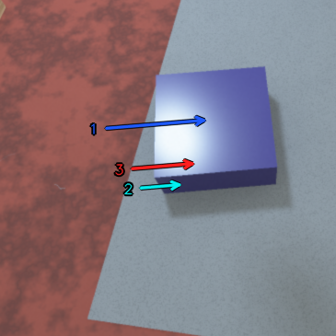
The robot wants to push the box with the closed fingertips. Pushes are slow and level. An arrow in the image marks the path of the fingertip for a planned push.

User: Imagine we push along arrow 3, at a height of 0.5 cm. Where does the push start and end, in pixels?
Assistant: From (132, 168) to (192, 163)

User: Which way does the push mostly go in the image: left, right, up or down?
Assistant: right

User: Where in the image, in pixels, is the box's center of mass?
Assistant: (215, 129)

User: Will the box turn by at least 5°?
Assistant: Yes
